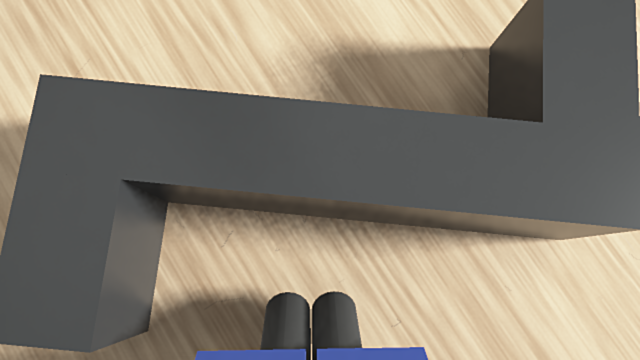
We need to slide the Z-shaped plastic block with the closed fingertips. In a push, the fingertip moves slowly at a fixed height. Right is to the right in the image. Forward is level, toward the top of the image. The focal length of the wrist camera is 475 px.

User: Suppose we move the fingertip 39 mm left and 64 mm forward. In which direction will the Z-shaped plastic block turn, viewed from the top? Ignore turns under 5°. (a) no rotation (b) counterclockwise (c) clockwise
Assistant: c
